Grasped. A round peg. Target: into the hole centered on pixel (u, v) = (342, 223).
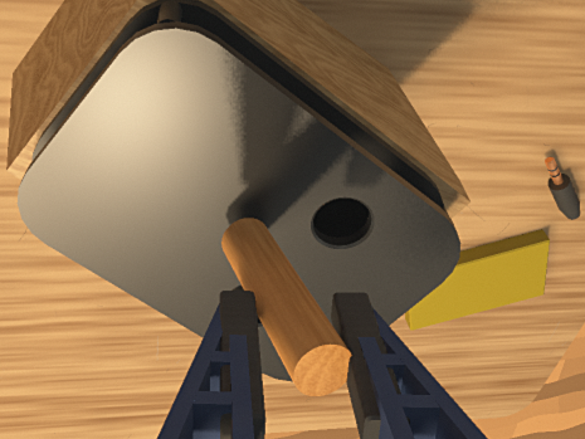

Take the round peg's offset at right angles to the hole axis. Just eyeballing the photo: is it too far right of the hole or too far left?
It's too far left.
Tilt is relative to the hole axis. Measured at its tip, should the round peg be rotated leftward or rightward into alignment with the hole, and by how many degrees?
Rightward, 16°
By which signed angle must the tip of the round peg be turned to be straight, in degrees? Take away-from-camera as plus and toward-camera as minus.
-4°
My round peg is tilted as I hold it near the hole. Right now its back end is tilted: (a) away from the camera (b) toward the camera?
b
